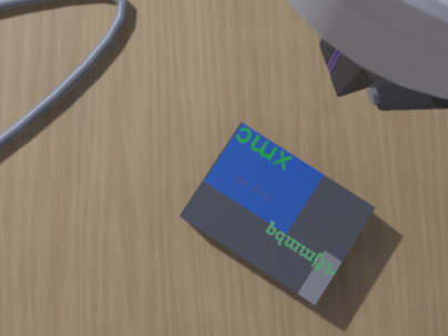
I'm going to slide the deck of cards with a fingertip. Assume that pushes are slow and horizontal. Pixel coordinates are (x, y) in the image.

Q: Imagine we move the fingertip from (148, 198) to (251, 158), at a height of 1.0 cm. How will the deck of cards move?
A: It slides, and turns clockwise by about 25° (seen from above).
